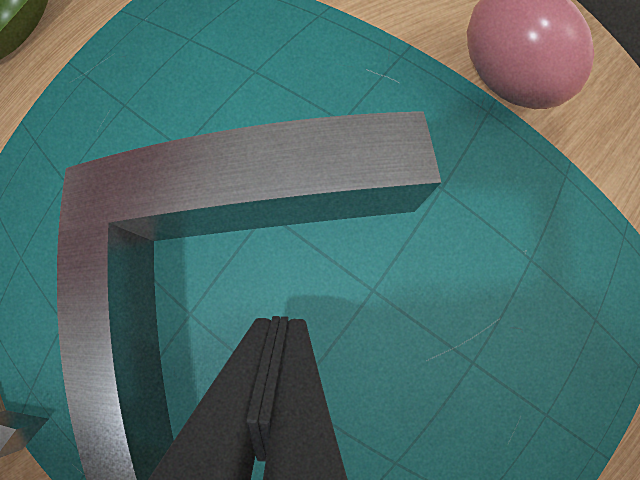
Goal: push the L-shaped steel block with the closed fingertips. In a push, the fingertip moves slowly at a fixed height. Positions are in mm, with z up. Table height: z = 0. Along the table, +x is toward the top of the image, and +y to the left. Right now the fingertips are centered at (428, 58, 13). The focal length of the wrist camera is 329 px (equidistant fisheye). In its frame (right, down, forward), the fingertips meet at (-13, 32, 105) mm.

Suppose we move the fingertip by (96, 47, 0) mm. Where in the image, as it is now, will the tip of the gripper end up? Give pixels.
(181, 98)

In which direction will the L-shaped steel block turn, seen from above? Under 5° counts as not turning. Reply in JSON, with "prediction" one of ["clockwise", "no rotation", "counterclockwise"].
{"prediction": "counterclockwise"}

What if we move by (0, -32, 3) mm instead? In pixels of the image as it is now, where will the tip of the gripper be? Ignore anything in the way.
(379, 337)
